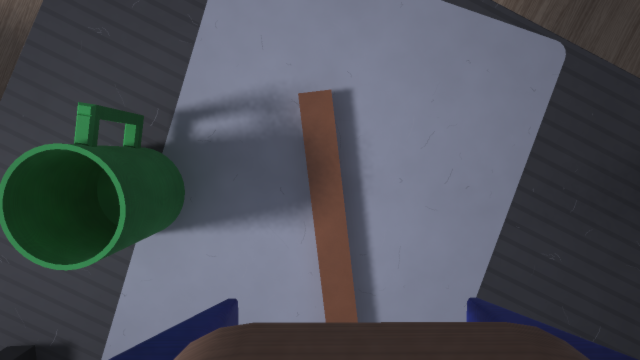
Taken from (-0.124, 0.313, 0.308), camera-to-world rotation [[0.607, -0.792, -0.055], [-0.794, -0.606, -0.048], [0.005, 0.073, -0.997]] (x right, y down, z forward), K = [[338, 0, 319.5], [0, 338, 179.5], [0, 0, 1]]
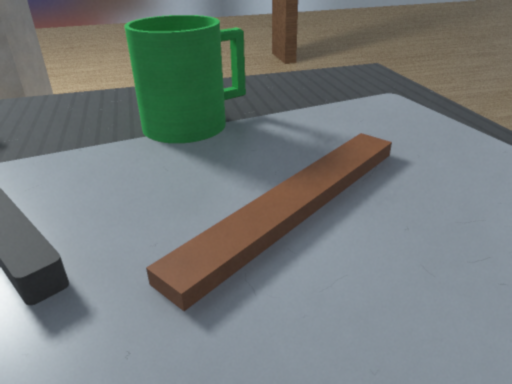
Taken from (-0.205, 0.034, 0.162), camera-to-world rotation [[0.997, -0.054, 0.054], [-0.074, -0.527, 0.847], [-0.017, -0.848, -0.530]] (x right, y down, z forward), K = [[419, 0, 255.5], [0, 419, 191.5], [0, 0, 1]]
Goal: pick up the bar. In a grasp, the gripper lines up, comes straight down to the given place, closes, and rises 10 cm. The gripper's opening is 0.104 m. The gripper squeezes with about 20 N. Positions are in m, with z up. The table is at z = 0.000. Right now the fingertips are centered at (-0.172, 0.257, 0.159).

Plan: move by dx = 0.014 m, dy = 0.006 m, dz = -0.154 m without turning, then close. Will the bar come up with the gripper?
Yes

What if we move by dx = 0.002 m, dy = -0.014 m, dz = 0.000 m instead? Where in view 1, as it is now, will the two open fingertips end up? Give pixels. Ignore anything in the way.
(265, 328) and (492, 327)

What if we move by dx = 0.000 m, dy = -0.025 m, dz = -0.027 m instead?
(287, 316) and (480, 316)

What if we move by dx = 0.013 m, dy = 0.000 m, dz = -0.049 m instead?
(270, 258) and (444, 257)

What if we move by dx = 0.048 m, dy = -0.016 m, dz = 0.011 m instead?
(330, 258) and (580, 258)
